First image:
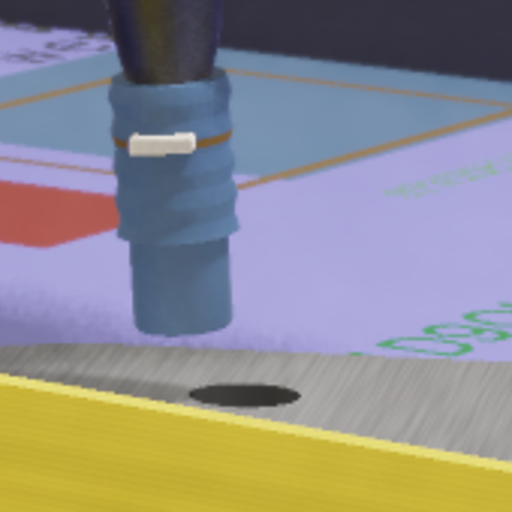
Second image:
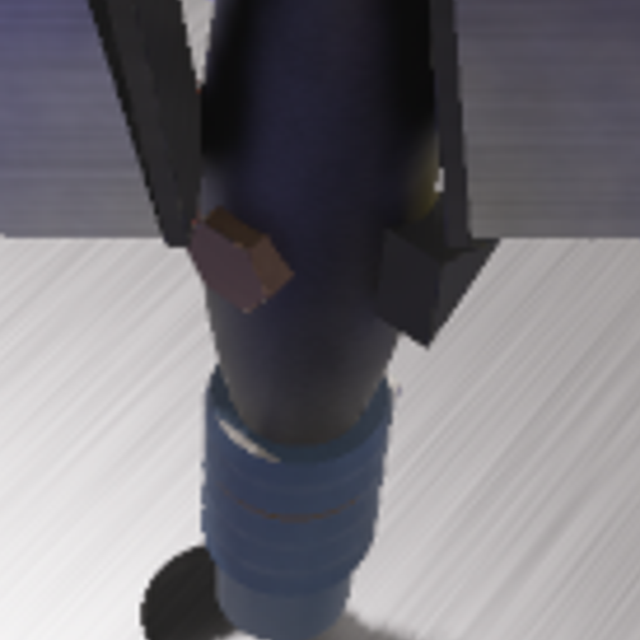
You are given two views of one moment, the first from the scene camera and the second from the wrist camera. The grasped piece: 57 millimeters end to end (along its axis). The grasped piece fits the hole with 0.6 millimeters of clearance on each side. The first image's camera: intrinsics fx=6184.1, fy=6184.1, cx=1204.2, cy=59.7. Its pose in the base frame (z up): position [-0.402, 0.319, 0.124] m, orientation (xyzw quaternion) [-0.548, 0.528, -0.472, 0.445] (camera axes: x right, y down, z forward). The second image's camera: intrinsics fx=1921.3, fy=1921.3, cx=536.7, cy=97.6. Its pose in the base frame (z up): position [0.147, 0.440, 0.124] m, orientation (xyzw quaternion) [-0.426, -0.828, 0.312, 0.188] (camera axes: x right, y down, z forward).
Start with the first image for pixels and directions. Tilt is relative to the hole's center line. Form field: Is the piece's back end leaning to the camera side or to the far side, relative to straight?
The back end leans 2.7° to the camera side.
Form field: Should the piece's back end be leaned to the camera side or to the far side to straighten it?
The back end should be leaned 2.7° to the far side.
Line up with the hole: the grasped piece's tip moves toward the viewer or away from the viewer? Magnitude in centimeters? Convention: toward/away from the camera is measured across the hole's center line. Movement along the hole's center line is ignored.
Away, 0.06 cm
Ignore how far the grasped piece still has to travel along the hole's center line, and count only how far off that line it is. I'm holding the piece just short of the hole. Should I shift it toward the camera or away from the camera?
I should shift it away from the camera.
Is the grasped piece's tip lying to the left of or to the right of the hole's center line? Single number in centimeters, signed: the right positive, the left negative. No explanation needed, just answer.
-0.52
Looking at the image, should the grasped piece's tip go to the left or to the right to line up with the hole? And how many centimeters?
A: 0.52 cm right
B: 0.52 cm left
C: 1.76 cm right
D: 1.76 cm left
A
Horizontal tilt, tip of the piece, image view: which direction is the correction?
Left
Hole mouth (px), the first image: (244, 395)
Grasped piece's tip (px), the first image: (183, 324)
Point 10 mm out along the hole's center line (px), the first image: (247, 278)
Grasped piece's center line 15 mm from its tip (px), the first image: (173, 149)
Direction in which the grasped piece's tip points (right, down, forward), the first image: [0.02, 0.98, 0.22]
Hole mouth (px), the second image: (214, 606)
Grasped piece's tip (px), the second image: (283, 585)
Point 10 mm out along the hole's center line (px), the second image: (201, 526)
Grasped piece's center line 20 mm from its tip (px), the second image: (299, 402)
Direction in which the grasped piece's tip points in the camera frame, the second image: [-0.14, 0.68, 0.72]
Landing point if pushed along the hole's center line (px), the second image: (288, 632)
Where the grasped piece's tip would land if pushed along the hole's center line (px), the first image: (182, 396)
